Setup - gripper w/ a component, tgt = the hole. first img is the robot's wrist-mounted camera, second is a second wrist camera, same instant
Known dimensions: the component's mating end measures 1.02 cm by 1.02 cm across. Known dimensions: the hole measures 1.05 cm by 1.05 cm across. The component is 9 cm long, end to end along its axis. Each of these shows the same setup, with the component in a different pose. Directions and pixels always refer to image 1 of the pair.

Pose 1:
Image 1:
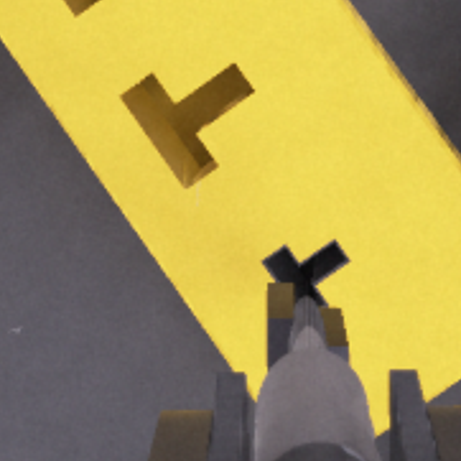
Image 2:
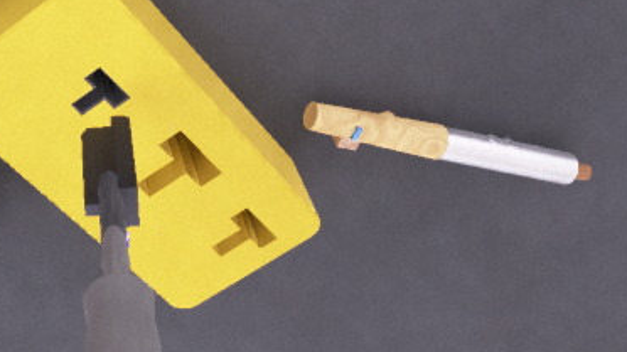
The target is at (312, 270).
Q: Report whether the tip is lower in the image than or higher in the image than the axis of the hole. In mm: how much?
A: 2.3 mm lower
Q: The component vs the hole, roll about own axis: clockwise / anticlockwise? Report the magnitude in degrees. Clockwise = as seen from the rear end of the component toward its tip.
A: 34° clockwise
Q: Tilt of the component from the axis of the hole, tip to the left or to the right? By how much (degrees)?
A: 3° left

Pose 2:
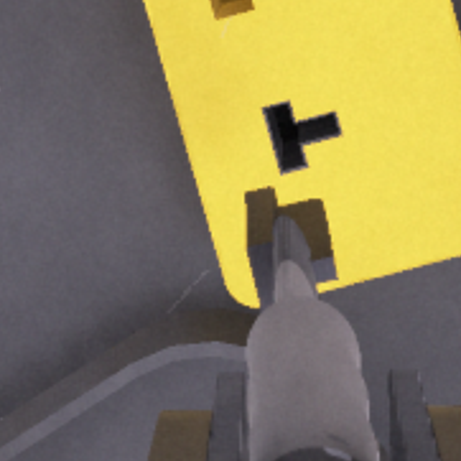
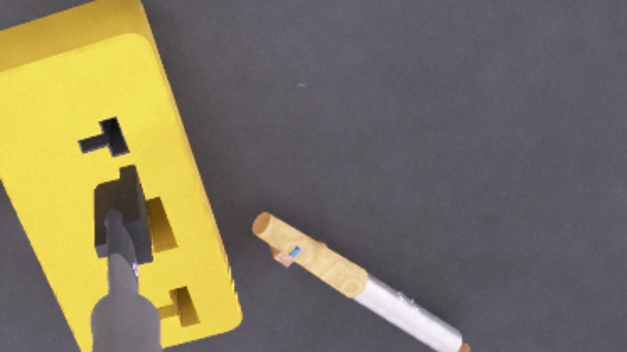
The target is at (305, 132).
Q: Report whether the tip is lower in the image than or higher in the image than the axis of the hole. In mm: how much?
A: 5.5 mm lower
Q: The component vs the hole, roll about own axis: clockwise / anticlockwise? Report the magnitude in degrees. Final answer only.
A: 2° clockwise
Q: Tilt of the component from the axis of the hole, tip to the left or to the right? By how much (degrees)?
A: 2° left

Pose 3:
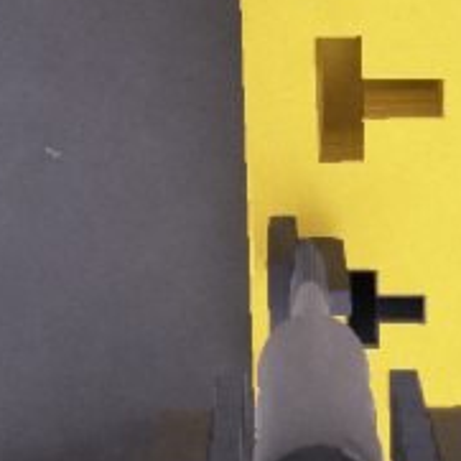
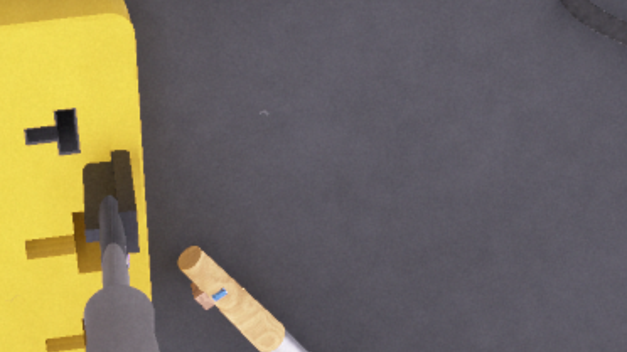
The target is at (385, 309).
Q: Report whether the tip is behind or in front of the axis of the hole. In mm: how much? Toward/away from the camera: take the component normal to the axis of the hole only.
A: 8.3 mm in front
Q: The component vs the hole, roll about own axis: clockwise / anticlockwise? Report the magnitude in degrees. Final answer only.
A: 0°
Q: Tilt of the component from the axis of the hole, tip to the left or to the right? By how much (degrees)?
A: 4° left

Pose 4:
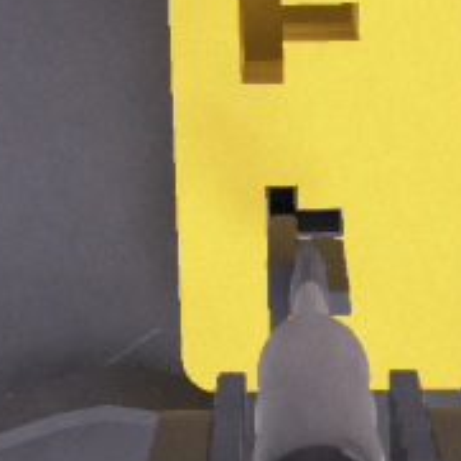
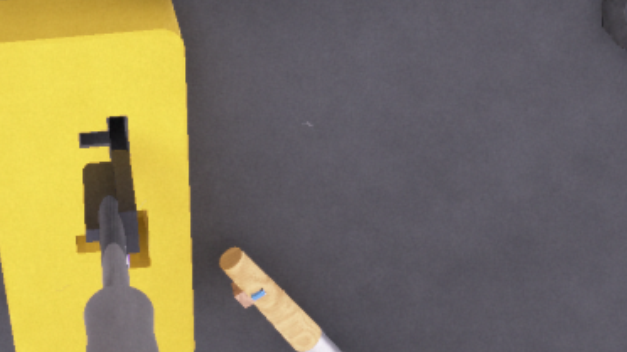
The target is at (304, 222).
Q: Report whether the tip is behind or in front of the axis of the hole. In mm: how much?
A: 0.0 mm
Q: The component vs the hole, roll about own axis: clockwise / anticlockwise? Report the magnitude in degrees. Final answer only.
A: 0°
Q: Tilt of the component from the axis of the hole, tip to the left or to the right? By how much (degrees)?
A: 0°
